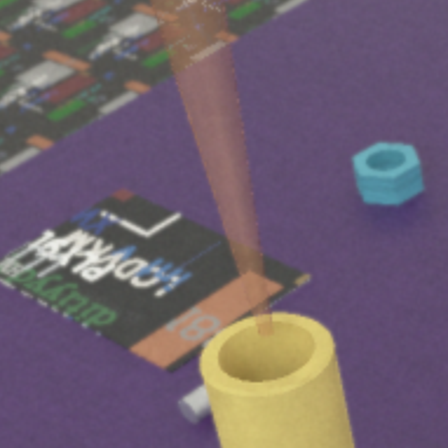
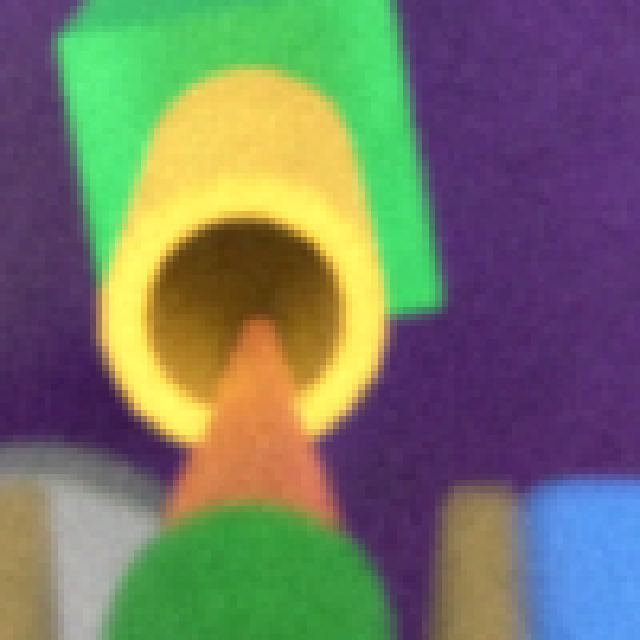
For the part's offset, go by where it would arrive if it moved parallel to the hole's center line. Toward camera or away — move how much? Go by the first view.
0.7 mm away from the camera.
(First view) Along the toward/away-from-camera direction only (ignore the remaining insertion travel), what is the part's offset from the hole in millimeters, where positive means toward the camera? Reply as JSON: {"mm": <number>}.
{"mm": 0.7}
